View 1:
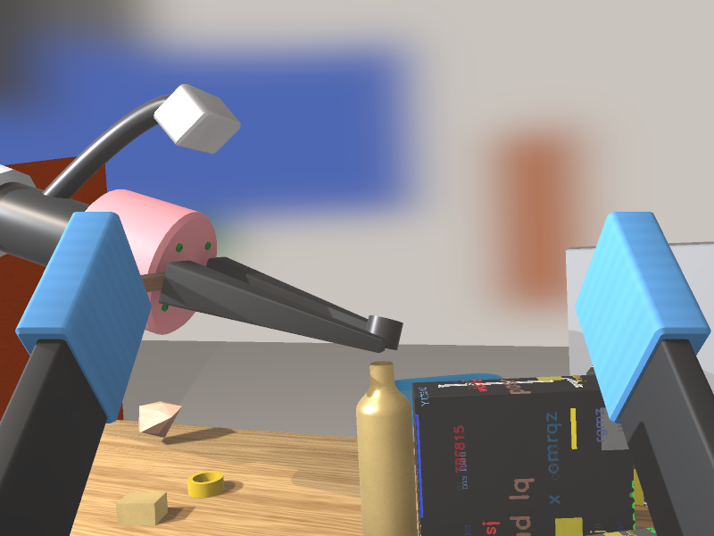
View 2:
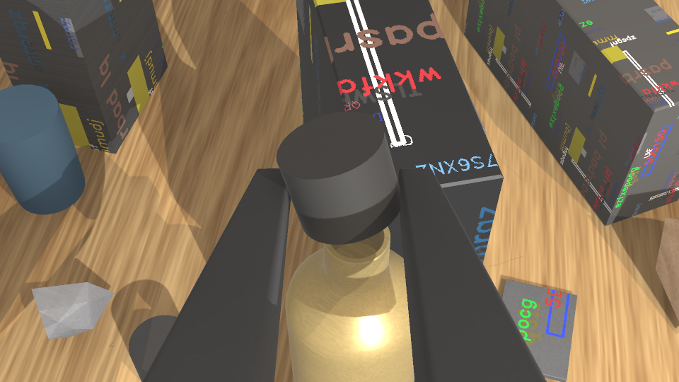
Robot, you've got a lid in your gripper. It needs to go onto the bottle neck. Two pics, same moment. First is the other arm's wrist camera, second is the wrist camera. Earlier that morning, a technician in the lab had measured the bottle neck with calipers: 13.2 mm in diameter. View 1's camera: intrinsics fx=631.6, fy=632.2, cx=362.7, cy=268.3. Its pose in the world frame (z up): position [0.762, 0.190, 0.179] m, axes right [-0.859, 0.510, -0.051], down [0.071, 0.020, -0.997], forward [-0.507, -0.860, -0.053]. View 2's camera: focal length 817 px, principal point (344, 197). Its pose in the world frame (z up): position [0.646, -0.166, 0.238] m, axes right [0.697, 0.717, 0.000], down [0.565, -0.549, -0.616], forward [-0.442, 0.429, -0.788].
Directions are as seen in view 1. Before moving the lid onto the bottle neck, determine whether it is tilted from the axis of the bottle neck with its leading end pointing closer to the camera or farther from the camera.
closer

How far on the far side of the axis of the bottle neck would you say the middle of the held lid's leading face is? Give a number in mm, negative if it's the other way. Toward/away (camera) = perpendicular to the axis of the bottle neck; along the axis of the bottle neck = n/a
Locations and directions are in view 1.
1.2

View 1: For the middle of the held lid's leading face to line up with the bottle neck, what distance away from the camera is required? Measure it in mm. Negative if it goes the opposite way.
-1.2

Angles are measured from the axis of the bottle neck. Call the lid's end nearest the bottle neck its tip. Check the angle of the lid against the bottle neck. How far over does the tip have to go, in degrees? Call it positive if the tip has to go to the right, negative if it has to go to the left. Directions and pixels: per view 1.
+16°
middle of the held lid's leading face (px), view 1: (379, 346)
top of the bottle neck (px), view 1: (381, 363)
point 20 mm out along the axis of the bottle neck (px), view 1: (379, 327)
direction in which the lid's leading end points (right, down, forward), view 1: [-0.23, 0.96, -0.14]
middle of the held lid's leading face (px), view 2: (351, 209)
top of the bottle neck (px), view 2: (356, 235)
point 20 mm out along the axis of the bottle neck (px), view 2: (357, 169)
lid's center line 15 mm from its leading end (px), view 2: (330, 144)
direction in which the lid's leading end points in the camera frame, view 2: [0.25, 0.76, 0.60]
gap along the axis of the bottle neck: 9.2 mm
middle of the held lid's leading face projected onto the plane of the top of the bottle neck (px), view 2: (351, 238)
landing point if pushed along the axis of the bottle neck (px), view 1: (380, 363)

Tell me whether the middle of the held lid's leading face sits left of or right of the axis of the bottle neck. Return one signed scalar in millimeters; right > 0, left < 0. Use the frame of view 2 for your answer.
-1.1
